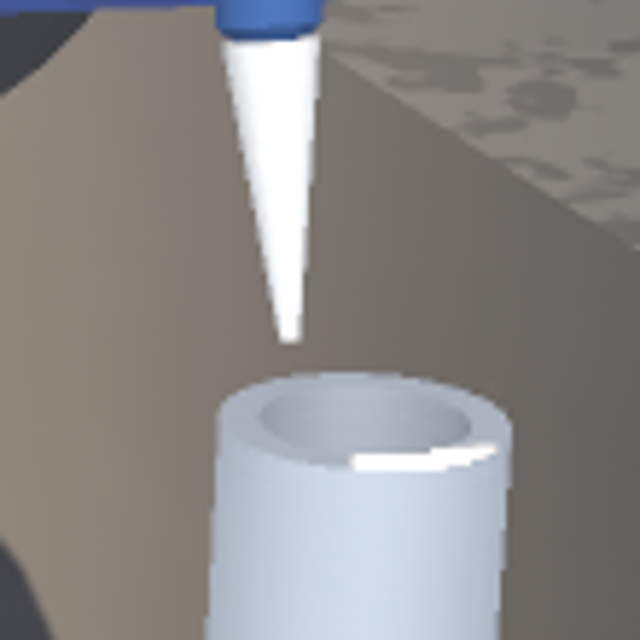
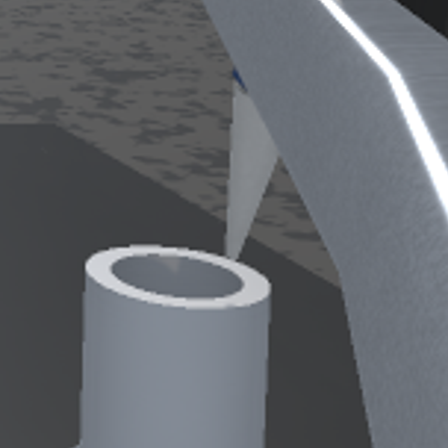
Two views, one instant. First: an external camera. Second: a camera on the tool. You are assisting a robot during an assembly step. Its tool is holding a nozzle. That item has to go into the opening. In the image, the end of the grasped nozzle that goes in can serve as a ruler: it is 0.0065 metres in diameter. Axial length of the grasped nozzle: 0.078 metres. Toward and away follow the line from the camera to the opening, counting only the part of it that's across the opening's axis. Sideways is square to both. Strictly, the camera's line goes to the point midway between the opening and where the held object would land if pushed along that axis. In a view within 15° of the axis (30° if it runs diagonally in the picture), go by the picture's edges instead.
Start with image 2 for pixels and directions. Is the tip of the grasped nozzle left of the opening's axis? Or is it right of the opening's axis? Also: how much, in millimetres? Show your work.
Bottom at (231, 255), opening at (176, 275)
Gap along the axis ≈ 4.1 mm
Pushed straight in, it lands at (230, 293)
Its miss has a component of 54.8 px right
Scale that way ≈ 9.85 px/mm
Offset = 54.8 / 9.85 = 5.6 mm
So: 5.6 mm right
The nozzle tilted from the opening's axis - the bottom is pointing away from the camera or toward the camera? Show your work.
If it were straight, the nozzle would be seen about 72° from end-on
It's seen about 60° from end-on
Its tail end leans 72 - 60 = 12° toward the camera, so its bottom points away from the camera
So: Away
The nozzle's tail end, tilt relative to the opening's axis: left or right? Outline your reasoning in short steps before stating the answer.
Bottom at (231, 255)
10 mm back along its center line: (249, 175)
If it were straight, that would be at (235, 165)
The difference has a component of 13.9 px right
At about 10.25 px/mm, that's 13.9 / 10.25 = 1.4 mm
Its tail end leans asin(1.4 / 10) = 8° that way, so its bottom points left
So: Right
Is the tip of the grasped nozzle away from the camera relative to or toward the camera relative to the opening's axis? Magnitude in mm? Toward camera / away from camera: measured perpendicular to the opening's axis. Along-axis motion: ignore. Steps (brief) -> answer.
Image 2: bottom at (231, 255), opening at (176, 275)
Image 1: bottom at (289, 340), opening at (365, 421)
Let g be the gap along the axis, d the offset away from image 2's camera, and s the offset to the right in image 2
s ≈ 5.6 mm
In image 2 it looks 2.8 mm out along the axis: 0.95 g + 0.33 d - 0.01 s = 2.8
In image 1 it looks 5.1 mm out along the axis: 0.94 g - 0.33 d + 0.02 s = 5.1
Solving: g = 4.2 mm, d = -3.3 mm
So: 3.3 mm toward
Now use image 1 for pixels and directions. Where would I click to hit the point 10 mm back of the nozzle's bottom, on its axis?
(280, 191)
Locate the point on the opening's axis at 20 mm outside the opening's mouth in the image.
(383, 133)
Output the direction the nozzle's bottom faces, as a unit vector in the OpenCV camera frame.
[0.08, 0.99, 0.15]
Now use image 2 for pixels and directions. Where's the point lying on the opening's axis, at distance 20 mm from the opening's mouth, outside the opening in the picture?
(182, 99)
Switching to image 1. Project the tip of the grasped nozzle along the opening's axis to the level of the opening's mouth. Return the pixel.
(286, 398)
